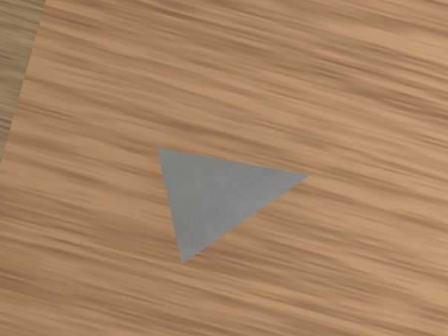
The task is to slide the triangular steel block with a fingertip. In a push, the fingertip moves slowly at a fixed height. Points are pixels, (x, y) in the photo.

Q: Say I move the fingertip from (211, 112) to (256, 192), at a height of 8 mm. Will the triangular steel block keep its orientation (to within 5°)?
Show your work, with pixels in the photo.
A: In the photo, it goes mostly down.
The center of mass is at (217, 195).
The push's line passes right of the center of mass.
Pushing down, right of the center of mass, turns it clockwise.
Answer: No
